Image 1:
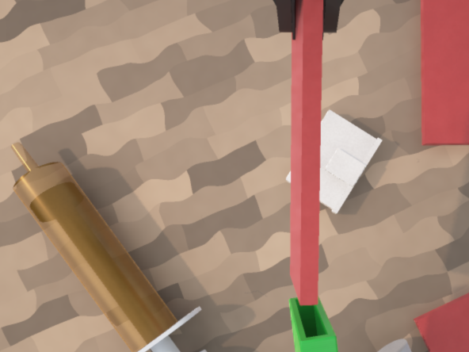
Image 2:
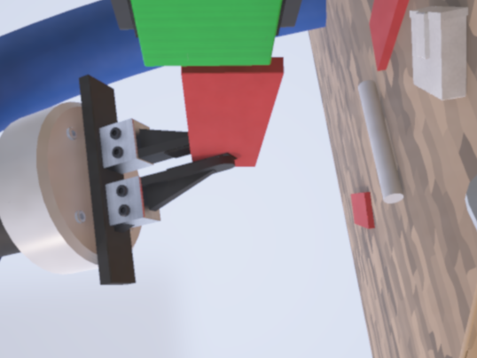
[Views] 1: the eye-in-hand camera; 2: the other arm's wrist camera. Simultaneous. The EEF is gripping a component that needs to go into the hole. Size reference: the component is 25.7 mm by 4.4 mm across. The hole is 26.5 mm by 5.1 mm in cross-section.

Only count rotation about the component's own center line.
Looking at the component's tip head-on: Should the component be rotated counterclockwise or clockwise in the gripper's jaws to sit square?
Counterclockwise
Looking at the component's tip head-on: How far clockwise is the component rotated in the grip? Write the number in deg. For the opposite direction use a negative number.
7
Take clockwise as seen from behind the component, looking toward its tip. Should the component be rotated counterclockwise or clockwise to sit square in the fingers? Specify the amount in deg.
7° clockwise
